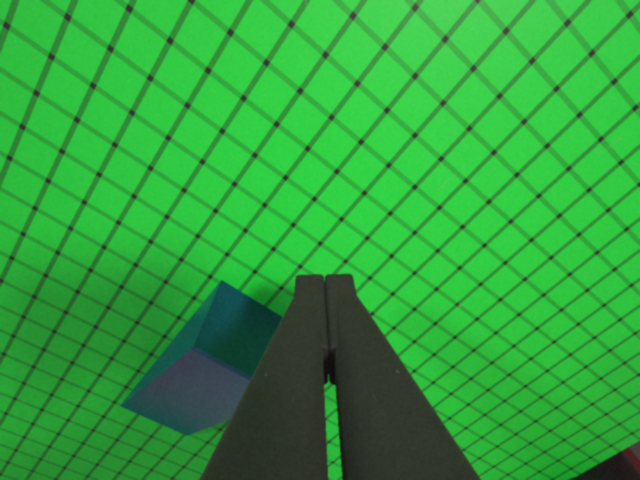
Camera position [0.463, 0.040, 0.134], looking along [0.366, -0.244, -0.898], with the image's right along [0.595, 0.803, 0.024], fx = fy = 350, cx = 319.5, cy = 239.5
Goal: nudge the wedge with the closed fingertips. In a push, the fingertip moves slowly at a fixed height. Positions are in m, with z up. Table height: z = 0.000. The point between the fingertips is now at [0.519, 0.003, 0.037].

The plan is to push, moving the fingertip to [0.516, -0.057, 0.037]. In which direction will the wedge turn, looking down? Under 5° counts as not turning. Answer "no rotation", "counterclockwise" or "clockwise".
counterclockwise
